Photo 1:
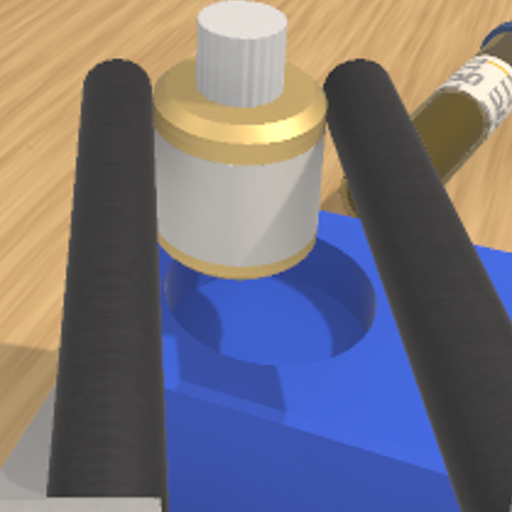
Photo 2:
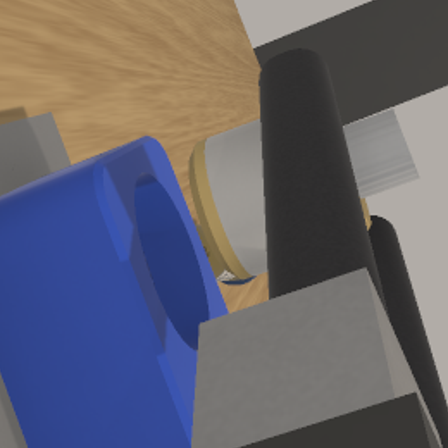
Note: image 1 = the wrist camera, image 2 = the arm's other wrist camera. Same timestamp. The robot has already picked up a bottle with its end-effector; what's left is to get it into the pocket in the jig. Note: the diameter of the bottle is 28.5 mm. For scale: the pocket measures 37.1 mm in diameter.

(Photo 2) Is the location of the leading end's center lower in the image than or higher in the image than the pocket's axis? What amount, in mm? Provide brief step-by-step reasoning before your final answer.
Leading end at [213, 212], pocket at [173, 258]
Gap along the axis ≈ 11.6 mm
Pushed straight in, it lands at [160, 232]
Its miss has a component of 29.6 px toward the top of the picture
Scale that way ≈ 5.04 px/mm
Offset = 29.6 / 5.04 = 5.9 mm
So: 5.9 mm higher

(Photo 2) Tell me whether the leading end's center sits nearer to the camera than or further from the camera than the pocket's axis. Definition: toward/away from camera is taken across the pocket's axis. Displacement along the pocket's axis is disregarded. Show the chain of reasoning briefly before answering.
Photo 2: leading end at [213, 212], pocket at [173, 258]
Photo 1: leading end at [233, 231], pocket at [269, 289]
Let g be the gap along the axis, d the offset away from photo 2's camera, and s the offset downward in photo 2
s ≈ -5.9 mm
In photo 2 it looks 10.3 mm out along the axis: 0.96 g + 0.27 d = 10.3
In photo 1 it looks -6.6 mm across the axis (right is positive): 0.38 d + 0.93 s = -6.6
Solving: g = 11.6 mm, d = -2.9 mm
So: Nearer

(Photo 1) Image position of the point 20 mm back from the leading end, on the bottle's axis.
[237, 132]

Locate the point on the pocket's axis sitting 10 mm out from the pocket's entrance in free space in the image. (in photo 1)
[271, 240]

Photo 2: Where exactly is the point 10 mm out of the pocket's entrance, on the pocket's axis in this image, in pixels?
[218, 241]

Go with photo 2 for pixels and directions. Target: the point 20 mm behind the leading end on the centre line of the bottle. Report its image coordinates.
[306, 178]

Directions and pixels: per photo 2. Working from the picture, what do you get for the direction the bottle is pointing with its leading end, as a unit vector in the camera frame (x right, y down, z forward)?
[-0.92, 0.36, 0.13]

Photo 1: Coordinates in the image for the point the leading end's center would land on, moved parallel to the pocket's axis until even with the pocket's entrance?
[231, 287]

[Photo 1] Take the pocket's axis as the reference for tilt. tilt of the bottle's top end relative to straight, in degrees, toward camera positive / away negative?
+2°

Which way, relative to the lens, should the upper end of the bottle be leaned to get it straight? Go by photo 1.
Away from the lens
